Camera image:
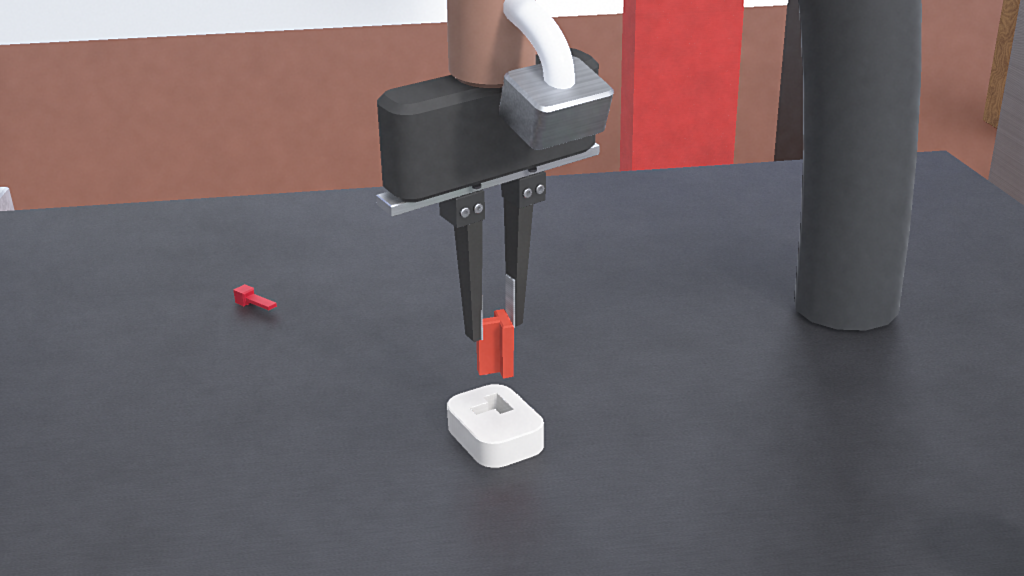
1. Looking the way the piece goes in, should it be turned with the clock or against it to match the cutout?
Against it
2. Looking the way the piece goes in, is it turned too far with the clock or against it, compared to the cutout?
With it
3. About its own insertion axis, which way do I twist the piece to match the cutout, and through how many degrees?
Counterclockwise, through 13 degrees.
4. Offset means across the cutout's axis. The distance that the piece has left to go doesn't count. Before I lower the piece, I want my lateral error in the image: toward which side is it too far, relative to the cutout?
The right.
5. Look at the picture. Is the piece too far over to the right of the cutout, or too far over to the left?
right
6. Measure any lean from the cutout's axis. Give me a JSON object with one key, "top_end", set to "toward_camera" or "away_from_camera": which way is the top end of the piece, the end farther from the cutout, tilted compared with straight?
{"top_end": "toward_camera"}
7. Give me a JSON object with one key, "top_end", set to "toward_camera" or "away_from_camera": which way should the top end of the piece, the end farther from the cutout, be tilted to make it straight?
{"top_end": "away_from_camera"}
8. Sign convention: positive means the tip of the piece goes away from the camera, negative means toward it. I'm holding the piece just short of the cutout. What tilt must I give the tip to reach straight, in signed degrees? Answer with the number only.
-5
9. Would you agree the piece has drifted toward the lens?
No
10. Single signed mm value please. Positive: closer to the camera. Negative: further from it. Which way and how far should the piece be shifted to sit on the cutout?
5
